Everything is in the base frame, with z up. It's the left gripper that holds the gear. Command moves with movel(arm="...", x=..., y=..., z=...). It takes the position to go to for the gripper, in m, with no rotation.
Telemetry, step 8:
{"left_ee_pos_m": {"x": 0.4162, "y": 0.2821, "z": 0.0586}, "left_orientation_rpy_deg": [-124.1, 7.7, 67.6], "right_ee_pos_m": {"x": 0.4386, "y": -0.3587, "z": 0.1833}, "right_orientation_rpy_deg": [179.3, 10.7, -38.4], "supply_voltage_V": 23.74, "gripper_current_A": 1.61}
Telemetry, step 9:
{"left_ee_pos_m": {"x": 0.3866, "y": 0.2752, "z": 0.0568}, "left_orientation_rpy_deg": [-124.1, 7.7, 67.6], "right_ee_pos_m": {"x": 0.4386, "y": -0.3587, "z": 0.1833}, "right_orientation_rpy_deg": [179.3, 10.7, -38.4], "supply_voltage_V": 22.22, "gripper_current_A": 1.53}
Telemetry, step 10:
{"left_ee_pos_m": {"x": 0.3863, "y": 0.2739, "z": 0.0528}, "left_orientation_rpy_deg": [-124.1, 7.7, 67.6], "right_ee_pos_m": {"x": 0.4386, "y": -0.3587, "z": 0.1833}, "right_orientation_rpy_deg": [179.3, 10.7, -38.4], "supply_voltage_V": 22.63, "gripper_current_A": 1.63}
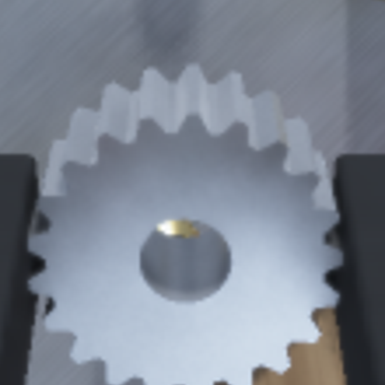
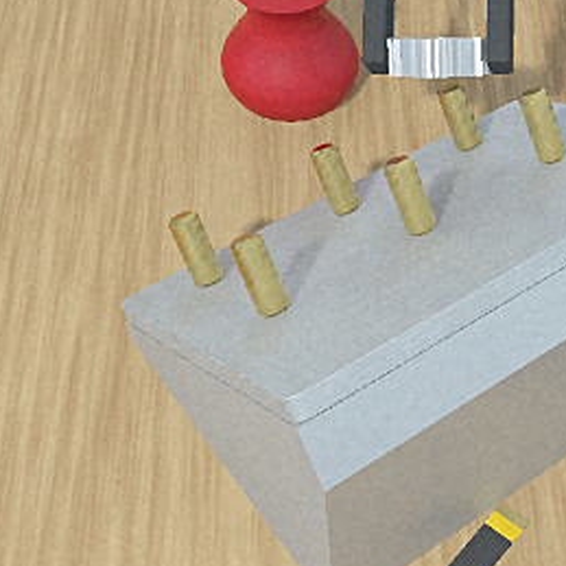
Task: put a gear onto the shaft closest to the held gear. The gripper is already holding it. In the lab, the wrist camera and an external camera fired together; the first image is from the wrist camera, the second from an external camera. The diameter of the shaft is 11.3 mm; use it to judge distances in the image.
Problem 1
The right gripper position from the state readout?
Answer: {"x": 0.4386, "y": -0.3587, "z": 0.1833}
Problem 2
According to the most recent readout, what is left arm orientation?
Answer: [-124.1, 7.7, 67.6]
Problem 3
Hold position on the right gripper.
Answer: movel(arm="right", x=0.4386, y=-0.3587, z=0.1833)
